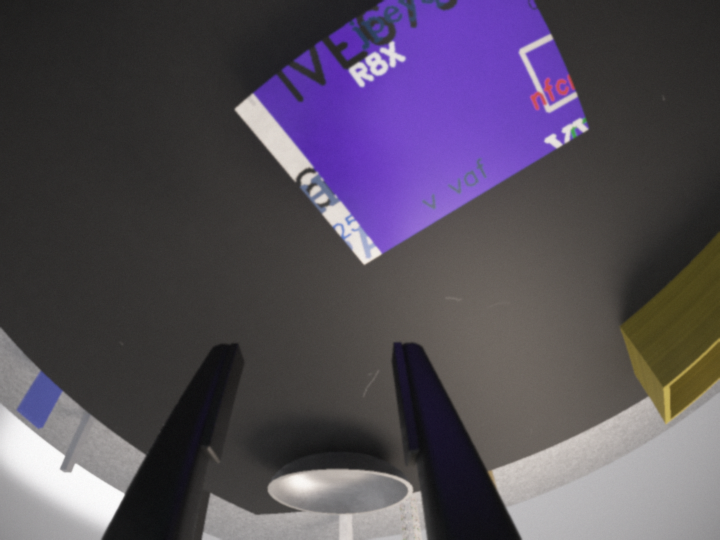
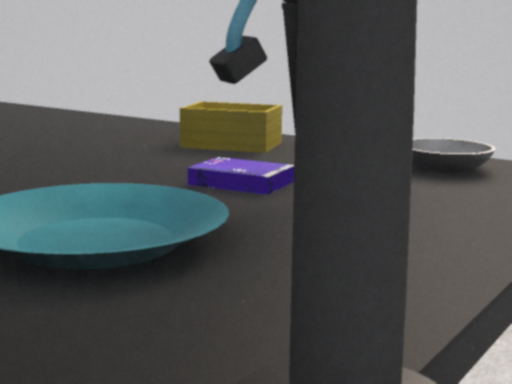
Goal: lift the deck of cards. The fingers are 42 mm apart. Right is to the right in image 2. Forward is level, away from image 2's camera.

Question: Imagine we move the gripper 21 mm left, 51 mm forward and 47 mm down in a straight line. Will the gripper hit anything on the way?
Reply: Yes
